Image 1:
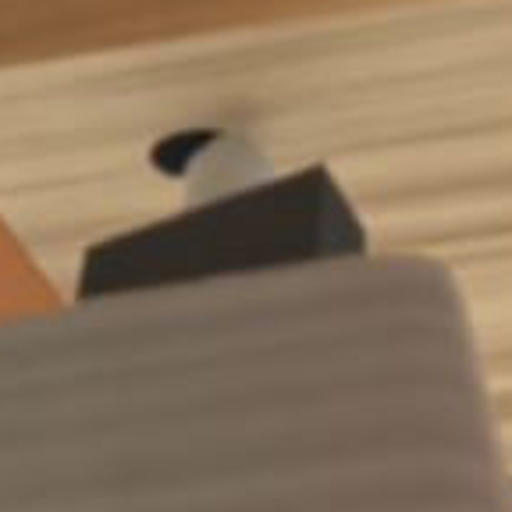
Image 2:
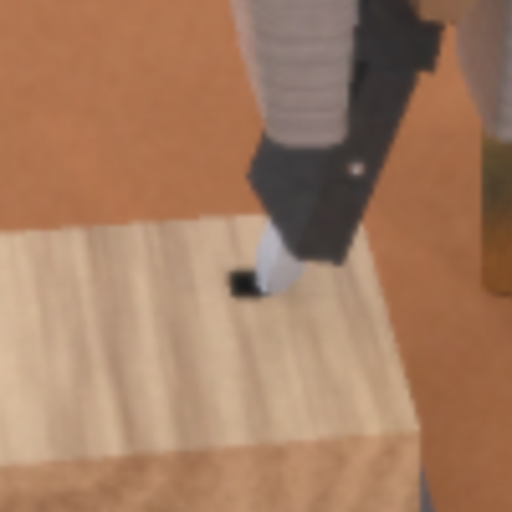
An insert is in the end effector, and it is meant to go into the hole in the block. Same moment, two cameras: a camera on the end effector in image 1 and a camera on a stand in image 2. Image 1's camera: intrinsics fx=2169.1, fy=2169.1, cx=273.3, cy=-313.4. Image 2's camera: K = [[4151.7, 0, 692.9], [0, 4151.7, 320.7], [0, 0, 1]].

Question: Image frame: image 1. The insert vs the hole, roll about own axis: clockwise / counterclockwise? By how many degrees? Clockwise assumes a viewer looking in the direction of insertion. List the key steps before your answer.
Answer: Across its tip, its midline runs from x=216, y=154 to x=253, y=141
Matched to the hole, that would run from x=215, y=151 to x=254, y=144
So it's rolled about 12° counterclockwise
Answer: Counterclockwise, 12 degrees
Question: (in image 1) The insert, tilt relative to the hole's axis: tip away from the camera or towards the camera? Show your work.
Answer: If it were straight, the insert would be seen about 60° from end-on
It's seen about 40° from end-on
Its tail end leans 60 - 40 = 20° towards the camera, so its tip points away from the camera
Answer: Away
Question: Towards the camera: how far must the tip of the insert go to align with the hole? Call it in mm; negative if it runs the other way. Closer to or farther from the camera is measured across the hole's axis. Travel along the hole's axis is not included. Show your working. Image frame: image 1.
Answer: Image 1: tip at x=234, y=147, hole at x=201, y=156
Image 2: tip at x=267, y=289, hole at x=250, y=283
Let g be the gap along the axis, d the offset away from image 1's camera, and s the offset to the right in image 1
s ≈ 1.5 mm
In image 1 it looks -0.4 mm out along the axis: 0.87 g + 0.5 d = -0.4
In image 2 it looks 1.2 mm across the axis (right is positive): -0.98 d - 0.19 s = 1.2
Solving: g = 0.4 mm, d = -1.5 mm
Answer: -1.5
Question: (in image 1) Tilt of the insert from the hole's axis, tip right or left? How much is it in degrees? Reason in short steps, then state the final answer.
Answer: Tip at x=234, y=147
10 mm back along its center line: x=217, y=305
If it were straight, that would be at x=235, y=357
The difference has a component of 18.4 px left
At about 24.08 px/mm, that's 18.4 / 24.08 = 0.8 mm
Its tail end leans asin(0.8 / 10) = 5° that way, so its tip points right
Answer: Right, 5 degrees
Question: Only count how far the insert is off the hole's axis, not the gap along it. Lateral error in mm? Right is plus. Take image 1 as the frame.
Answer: 1.5 mm
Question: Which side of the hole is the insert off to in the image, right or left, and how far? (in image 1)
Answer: Right, 1.5 mm
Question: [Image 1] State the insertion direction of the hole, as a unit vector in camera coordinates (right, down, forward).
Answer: [-0.02, -0.74, 0.67]
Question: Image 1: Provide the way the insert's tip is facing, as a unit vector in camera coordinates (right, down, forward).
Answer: [0.05, -0.46, 0.89]
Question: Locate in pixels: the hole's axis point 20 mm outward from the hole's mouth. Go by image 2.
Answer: x=242, y=42
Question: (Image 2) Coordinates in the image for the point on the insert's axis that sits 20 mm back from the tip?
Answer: x=357, y=59
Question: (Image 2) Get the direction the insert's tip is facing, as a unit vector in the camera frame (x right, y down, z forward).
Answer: [-0.37, 0.83, 0.42]
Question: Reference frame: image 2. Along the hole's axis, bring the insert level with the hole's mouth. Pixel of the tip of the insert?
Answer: x=267, y=294
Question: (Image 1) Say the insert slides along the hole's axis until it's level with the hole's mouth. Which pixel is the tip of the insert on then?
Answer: x=234, y=138
